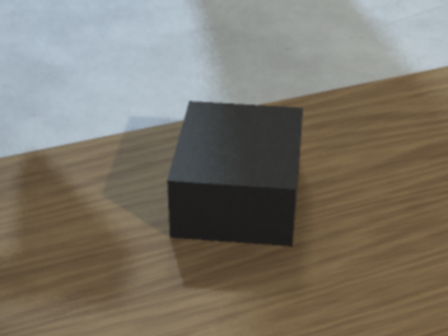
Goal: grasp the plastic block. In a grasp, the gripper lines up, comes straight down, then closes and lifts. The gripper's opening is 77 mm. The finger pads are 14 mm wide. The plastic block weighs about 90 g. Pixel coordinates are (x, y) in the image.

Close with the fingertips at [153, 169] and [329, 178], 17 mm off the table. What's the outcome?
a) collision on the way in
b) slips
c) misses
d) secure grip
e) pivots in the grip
d
